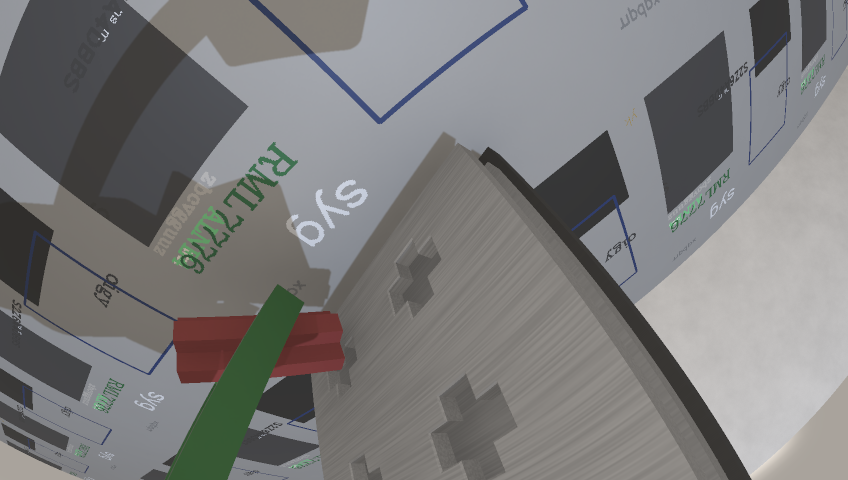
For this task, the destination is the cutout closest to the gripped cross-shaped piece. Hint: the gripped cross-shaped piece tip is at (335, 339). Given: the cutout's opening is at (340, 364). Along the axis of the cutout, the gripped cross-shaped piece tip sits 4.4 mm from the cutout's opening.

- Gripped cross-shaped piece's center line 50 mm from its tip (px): (189, 349)
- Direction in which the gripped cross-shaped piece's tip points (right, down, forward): [0.85, 0.00, 0.52]
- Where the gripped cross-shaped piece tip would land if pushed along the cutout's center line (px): (346, 342)
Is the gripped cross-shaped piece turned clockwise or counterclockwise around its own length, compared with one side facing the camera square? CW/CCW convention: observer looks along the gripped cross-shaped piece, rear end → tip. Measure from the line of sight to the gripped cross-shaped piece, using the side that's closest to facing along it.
Counterclockwise
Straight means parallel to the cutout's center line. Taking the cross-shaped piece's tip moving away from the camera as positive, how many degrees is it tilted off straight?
-7°
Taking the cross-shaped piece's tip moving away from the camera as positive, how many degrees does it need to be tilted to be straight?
7°
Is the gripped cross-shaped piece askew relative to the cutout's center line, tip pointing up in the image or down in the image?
Up
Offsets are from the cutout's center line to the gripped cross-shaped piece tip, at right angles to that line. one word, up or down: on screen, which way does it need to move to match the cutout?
down
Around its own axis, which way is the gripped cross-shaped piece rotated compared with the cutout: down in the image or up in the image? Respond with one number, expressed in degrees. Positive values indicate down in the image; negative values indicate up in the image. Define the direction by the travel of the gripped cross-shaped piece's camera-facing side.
0
